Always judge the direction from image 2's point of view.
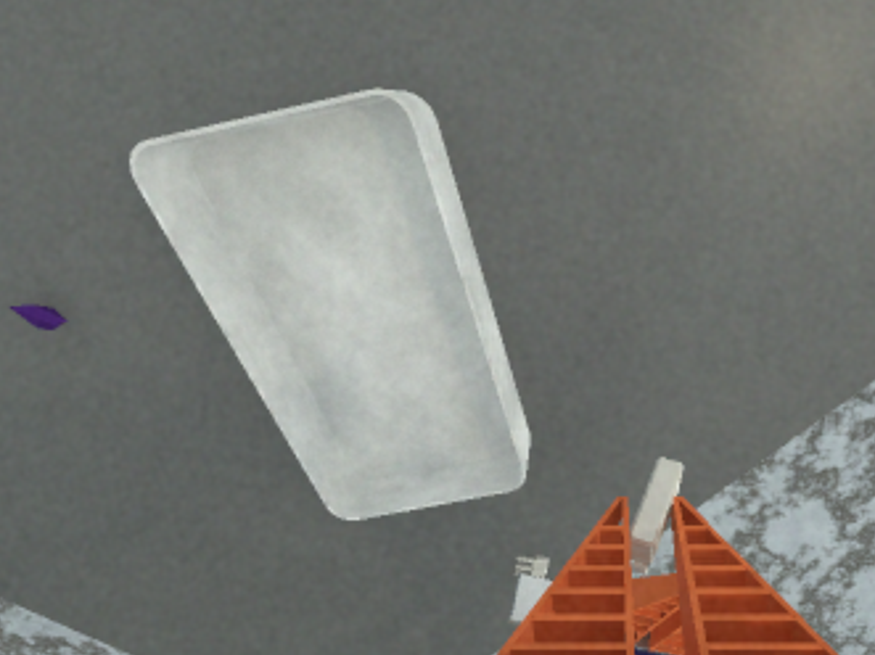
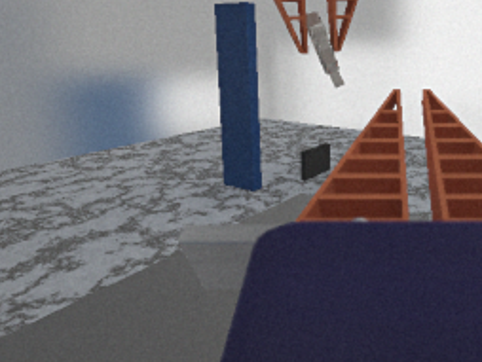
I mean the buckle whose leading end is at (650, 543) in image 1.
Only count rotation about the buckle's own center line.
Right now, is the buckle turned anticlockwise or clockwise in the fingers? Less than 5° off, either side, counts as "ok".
anticlockwise
